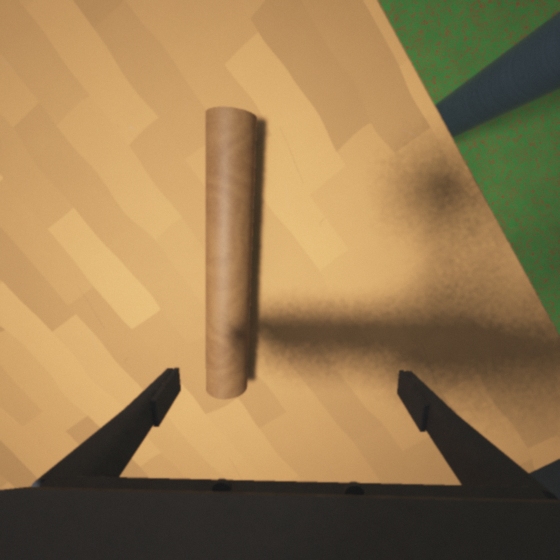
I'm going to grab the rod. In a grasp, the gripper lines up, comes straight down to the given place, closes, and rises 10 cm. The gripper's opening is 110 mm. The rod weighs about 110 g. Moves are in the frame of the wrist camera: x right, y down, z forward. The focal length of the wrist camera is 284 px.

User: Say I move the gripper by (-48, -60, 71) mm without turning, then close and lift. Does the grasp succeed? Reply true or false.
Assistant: true

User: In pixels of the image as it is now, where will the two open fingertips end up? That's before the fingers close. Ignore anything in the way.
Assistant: (149, 267) and (294, 268)

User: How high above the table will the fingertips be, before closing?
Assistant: 19 mm

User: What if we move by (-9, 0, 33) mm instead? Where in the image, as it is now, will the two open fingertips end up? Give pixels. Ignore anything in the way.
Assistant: (185, 360) and (361, 362)

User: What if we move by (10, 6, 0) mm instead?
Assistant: (199, 391) and (417, 394)

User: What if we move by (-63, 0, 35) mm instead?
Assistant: (100, 359) and (272, 361)

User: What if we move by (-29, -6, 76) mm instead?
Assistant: (177, 337) and (319, 338)

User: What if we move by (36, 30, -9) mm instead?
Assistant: (248, 447) and (482, 452)

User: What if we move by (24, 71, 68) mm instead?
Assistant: (244, 441) and (392, 444)

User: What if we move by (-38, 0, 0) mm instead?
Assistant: (105, 378) and (320, 381)

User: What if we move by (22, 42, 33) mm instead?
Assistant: (233, 427) and (411, 430)
